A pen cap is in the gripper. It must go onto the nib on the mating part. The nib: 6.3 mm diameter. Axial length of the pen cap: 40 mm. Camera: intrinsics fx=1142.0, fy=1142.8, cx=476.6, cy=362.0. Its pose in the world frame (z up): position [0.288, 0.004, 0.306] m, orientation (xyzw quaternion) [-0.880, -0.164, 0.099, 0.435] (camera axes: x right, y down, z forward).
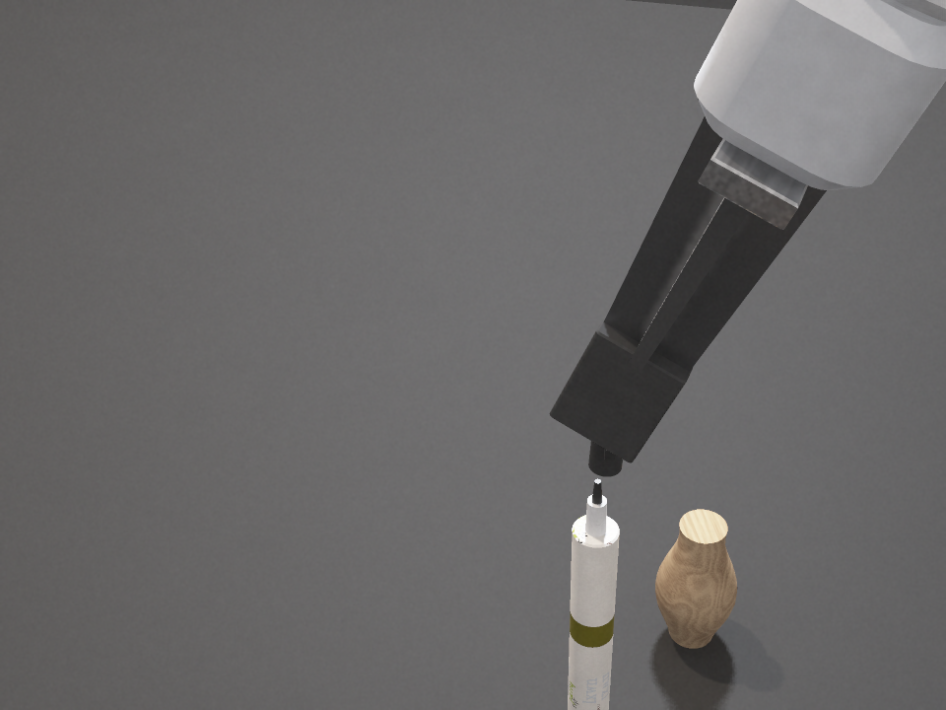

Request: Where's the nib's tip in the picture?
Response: (597, 481)
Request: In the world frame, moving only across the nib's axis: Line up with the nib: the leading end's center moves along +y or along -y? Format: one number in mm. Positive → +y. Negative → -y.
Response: 2
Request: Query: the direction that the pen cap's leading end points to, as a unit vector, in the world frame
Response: [-0.05, -0.03, -1.00]
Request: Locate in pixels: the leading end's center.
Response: (605, 466)
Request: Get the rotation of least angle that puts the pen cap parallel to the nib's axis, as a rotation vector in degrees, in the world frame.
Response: [2, -3, 0]
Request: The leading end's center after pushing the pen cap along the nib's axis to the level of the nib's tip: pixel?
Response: (604, 486)
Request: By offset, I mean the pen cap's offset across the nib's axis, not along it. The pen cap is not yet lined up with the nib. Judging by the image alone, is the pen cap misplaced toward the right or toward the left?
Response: Toward the right
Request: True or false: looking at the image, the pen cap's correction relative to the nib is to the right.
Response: False
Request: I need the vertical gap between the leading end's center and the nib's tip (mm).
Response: 8 mm
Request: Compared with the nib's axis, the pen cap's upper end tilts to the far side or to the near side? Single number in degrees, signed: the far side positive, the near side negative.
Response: 1
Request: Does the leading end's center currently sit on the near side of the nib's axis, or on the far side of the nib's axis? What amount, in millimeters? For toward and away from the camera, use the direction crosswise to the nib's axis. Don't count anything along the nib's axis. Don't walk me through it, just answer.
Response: near side, 2 mm
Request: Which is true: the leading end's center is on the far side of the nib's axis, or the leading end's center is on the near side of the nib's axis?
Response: near side
